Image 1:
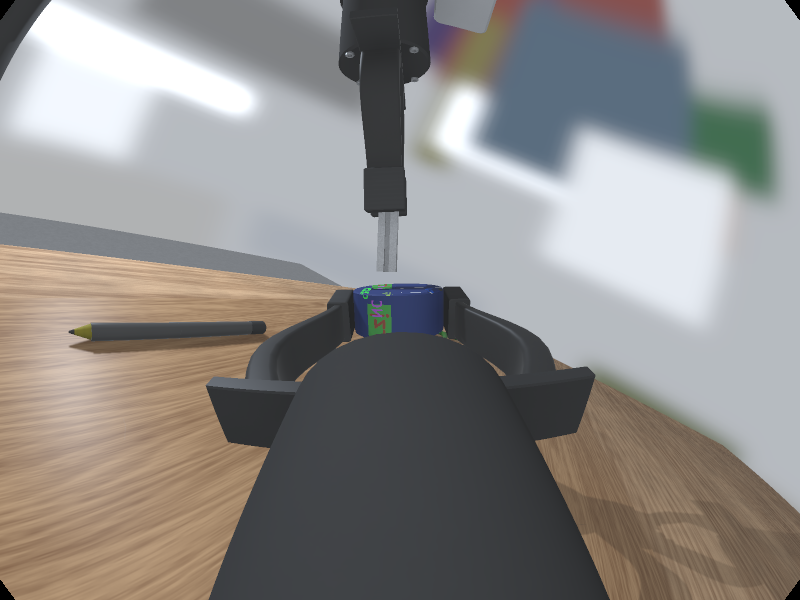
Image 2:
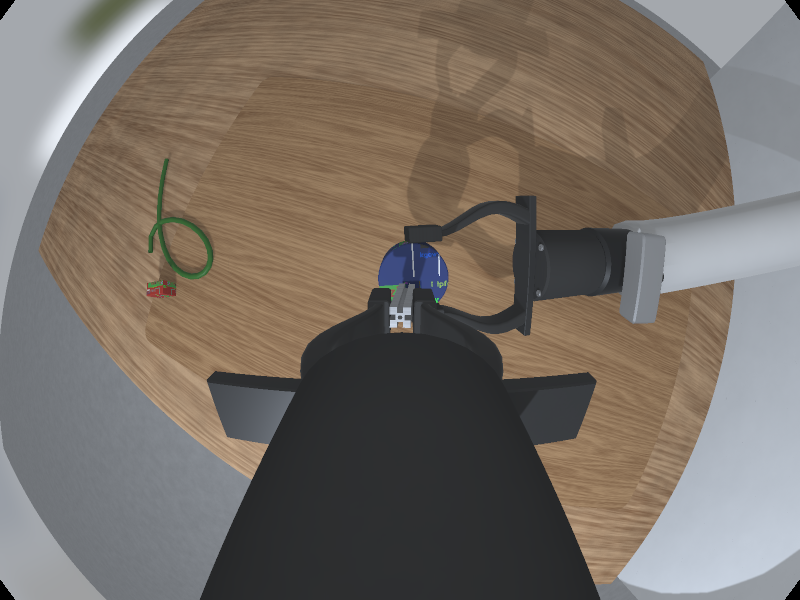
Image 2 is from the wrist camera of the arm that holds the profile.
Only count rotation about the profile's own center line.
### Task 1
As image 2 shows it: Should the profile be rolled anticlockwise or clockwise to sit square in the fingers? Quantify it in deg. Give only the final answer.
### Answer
0 deg
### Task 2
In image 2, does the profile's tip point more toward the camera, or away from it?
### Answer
away
